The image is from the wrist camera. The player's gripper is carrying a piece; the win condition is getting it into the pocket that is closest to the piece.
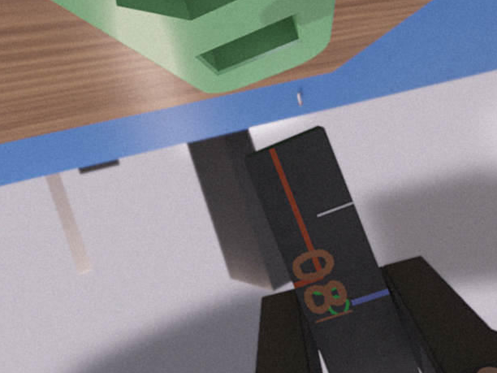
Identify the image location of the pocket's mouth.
[252, 48]
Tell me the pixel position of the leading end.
[282, 142]
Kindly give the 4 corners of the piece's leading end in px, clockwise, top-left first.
[246, 154], [317, 125], [314, 130], [252, 156]
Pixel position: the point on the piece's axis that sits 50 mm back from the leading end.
[360, 340]
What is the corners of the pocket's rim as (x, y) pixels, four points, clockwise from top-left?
[198, 56], [296, 14], [299, 41], [219, 74]
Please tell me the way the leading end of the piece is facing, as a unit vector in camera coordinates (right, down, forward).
[-0.37, -0.93, -0.02]
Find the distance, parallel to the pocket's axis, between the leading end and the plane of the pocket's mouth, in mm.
22.1 mm
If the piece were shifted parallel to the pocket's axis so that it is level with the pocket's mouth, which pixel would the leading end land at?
[253, 50]
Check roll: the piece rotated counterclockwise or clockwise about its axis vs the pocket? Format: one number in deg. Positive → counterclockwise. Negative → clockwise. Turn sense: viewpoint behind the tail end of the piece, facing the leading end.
-4
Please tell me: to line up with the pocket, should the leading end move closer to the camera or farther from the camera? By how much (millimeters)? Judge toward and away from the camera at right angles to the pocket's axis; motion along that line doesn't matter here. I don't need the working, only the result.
closer, 1.0 mm
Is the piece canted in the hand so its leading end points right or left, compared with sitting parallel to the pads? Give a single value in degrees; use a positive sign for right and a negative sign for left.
-4
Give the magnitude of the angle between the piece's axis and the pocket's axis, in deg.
4°
